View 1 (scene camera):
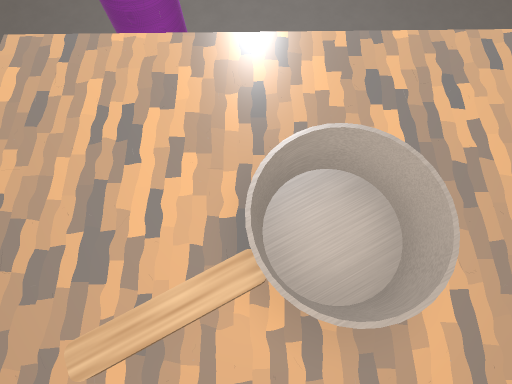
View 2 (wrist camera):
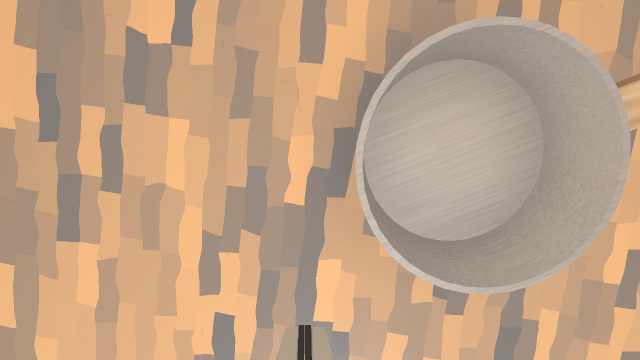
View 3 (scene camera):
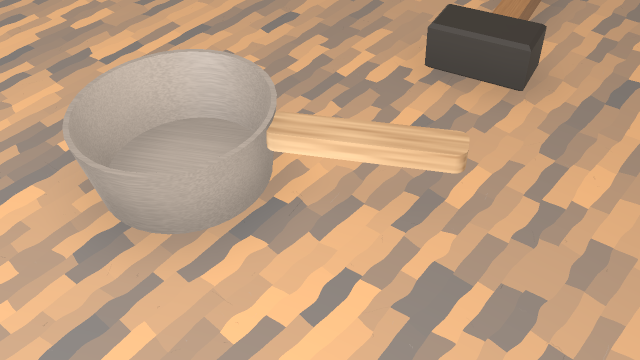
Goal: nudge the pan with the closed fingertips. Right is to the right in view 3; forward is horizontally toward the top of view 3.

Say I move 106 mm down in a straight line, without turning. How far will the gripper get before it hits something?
All the way
